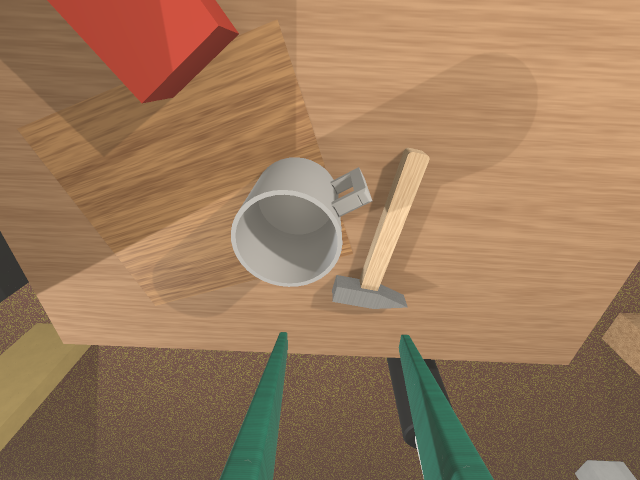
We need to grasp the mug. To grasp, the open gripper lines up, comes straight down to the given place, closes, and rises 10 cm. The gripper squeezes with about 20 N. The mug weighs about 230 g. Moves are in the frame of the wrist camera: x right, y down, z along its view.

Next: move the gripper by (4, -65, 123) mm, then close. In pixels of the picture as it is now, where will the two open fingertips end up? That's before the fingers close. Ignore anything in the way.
(307, 219) and (367, 220)

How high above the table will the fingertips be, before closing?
41 mm

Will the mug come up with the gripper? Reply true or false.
true
